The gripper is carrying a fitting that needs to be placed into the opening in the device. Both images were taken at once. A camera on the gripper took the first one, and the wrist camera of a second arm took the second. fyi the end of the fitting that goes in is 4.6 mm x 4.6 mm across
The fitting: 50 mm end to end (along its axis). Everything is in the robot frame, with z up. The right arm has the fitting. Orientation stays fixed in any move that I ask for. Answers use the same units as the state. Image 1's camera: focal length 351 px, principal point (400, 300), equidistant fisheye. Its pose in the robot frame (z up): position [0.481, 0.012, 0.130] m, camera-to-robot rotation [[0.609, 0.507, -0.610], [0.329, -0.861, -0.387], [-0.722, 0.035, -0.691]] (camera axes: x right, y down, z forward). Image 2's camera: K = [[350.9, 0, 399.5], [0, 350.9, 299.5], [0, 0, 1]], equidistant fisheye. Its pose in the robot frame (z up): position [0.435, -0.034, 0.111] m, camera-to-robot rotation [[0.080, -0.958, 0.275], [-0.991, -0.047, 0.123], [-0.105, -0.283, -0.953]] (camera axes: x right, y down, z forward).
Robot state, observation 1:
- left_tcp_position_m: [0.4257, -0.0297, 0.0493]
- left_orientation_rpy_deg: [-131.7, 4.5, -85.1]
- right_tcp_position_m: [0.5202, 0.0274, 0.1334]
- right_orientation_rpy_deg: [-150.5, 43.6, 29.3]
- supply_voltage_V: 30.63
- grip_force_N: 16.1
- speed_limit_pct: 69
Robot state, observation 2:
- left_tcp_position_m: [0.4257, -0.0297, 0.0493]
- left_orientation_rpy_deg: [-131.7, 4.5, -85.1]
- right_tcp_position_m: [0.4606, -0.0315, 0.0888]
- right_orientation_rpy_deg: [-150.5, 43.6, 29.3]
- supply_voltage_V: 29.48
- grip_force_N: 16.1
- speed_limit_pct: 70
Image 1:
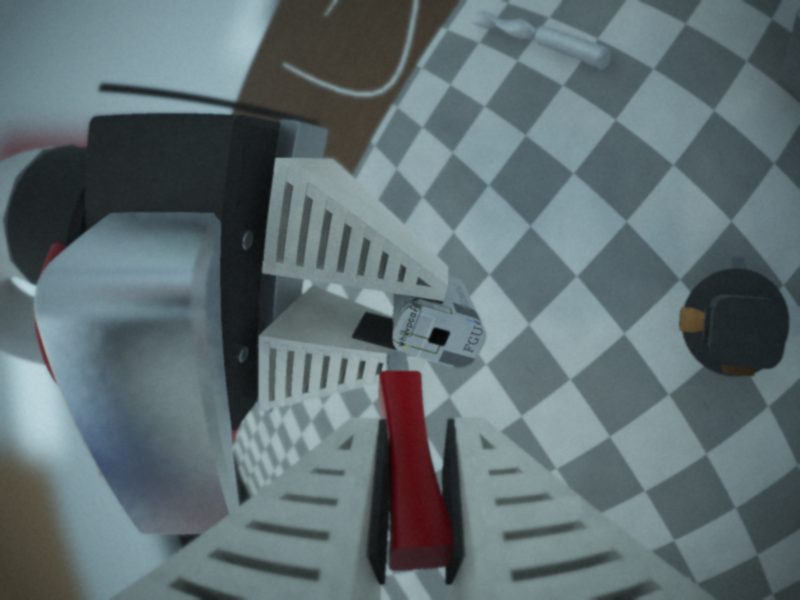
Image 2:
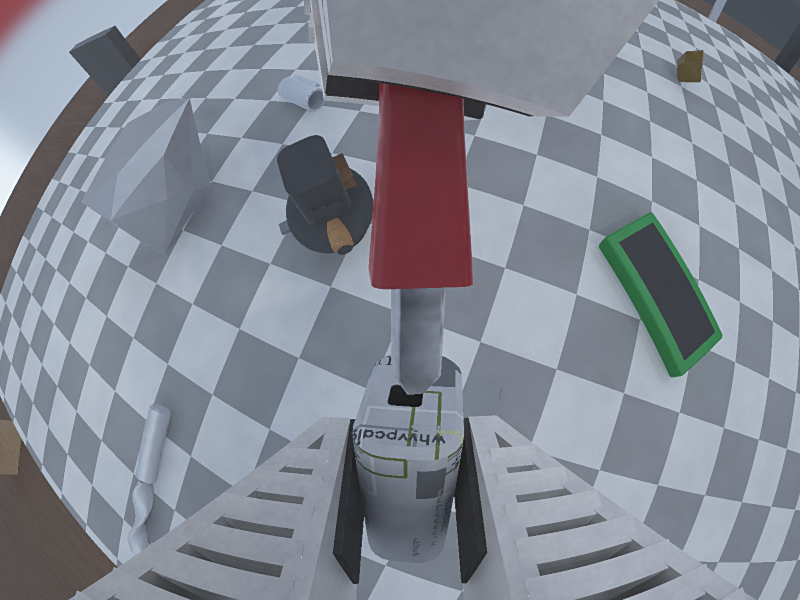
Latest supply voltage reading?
29.48 V
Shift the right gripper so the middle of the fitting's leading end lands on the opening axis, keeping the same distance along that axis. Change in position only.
[0.0074, 0.0023, -0.0089]
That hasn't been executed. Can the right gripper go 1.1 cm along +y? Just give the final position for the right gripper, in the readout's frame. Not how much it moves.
[0.4606, -0.0205, 0.0888]
